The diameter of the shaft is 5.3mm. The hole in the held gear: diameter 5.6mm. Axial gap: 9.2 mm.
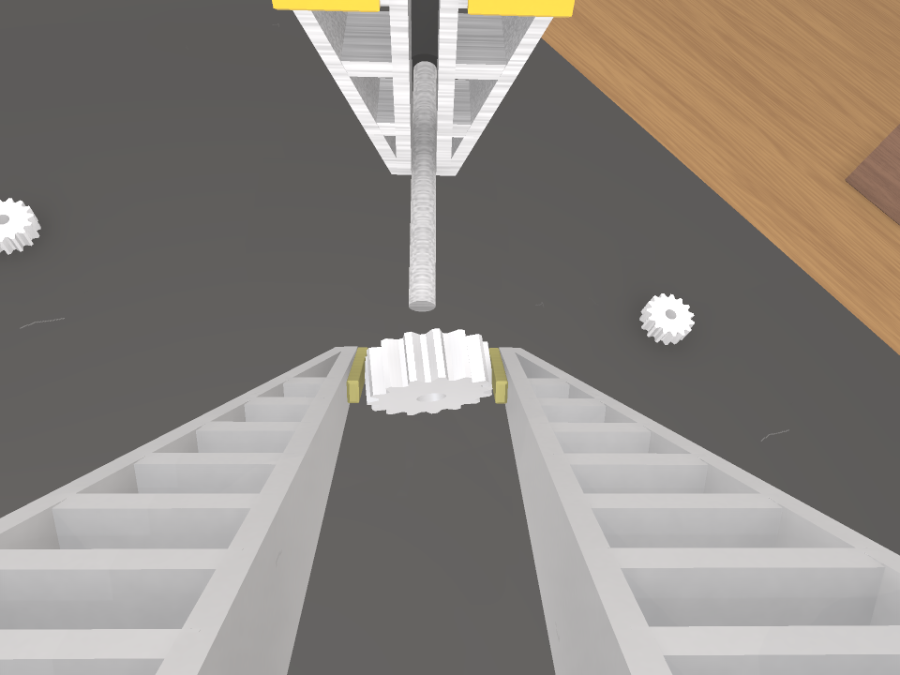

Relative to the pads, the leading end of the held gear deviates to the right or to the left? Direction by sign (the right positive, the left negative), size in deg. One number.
-7
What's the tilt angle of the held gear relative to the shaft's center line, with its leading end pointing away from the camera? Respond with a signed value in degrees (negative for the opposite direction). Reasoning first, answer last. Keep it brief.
If it were straight, the held gear would be seen about 70° from end-on
It's seen about 70° from end-on
Its back end leans 70 - 70 = 0°
=> 0
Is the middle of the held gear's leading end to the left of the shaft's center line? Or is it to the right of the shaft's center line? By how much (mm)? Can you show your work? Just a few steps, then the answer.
Leading end at (426,352), shaft at (422,306)
Gap along the axis ≈ 9.2 mm
Pushed straight on, it lands at (426,309)
Its miss has a component of 4.4 px to the right
Scale that way ≈ 5.06 px/mm
Offset = 4.4 / 5.06 = 0.9 mm
=> Right, 0.9 mm
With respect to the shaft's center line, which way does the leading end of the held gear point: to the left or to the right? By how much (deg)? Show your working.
Leading end at (426,352)
10 mm back along its center line: (431,402)
If it were straight, that would be at (425,402)
The difference has a component of 6.5 px to the right
At about 5.32 px/mm, that's 6.5 / 5.32 = 1.2 mm
Its back end leans asin(1.2 / 10) = 7° that way, so its leading end points to the left
=> Left, 7 deg
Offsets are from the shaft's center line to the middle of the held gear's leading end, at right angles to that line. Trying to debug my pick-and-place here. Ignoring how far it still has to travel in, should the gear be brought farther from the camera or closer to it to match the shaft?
Closer
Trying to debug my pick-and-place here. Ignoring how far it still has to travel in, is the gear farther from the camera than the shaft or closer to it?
Farther
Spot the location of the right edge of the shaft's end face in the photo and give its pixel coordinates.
(435,306)
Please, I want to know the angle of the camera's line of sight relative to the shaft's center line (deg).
66 deg
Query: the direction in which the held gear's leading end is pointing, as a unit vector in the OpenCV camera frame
[-0.12, -0.93, 0.35]
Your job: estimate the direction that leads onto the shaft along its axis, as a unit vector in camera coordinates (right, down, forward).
[0.00, -0.93, 0.37]
